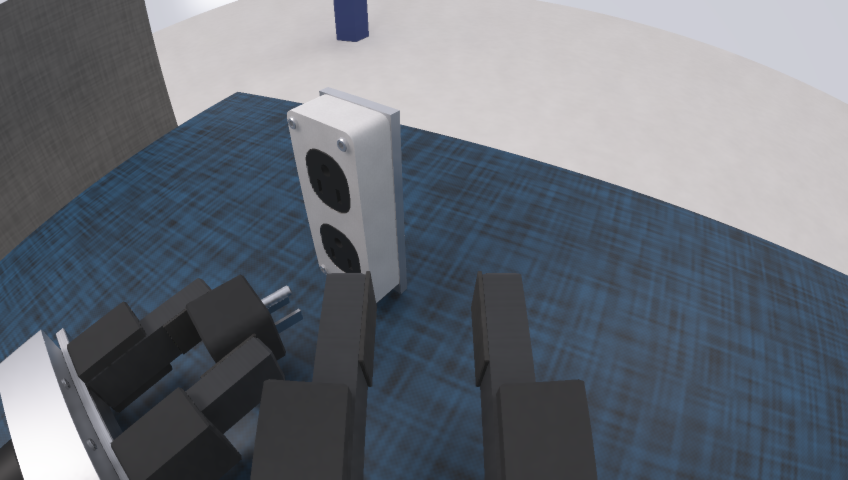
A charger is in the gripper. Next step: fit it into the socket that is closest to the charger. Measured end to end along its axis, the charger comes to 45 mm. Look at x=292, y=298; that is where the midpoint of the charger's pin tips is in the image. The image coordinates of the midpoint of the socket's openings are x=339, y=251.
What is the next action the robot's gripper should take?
Swing the charger's back end 7° toward the bottom of the picture and 5° nearer to the camera, pivoting on its tip. Shift the charger 4.0 mm toward the top of the picture and 2.6 mm further from the camera. Then slide it straight in.
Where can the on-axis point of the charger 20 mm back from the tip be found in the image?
x=255, y=319
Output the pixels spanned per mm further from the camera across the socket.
0.8
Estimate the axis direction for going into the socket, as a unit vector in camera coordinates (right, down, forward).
[0.63, -0.53, 0.57]
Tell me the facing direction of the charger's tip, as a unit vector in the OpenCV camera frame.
[0.74, -0.44, 0.51]
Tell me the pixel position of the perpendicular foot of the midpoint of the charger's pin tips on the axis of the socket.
x=286, y=292
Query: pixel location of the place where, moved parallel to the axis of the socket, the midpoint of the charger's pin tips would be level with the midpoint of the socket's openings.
x=346, y=256
